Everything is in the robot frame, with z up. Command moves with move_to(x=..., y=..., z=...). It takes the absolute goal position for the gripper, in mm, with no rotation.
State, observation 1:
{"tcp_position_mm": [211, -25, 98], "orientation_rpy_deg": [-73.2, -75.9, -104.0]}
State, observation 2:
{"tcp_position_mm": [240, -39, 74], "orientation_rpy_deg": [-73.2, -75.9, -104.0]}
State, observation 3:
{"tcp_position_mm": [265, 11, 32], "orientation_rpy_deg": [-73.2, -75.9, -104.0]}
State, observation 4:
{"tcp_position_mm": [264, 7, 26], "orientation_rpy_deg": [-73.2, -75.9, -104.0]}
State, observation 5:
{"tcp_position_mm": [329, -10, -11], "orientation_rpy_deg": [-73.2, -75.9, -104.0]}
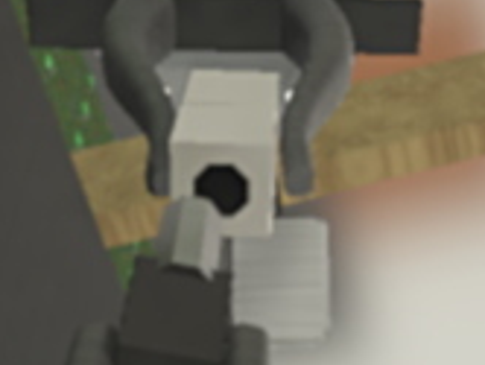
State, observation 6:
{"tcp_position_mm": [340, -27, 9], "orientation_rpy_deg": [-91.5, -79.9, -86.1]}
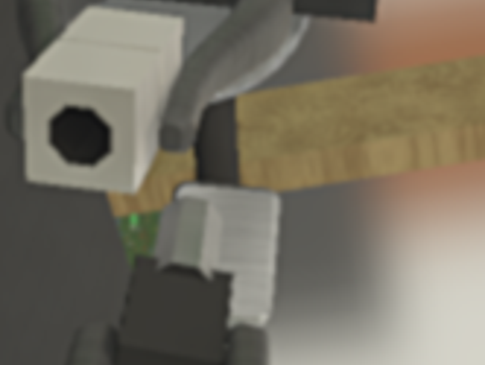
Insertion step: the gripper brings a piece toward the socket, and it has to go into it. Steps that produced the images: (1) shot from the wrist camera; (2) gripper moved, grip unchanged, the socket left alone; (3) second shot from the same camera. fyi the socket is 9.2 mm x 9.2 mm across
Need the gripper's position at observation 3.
[265, 11, 32]
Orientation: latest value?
[-91.5, -79.9, -86.1]
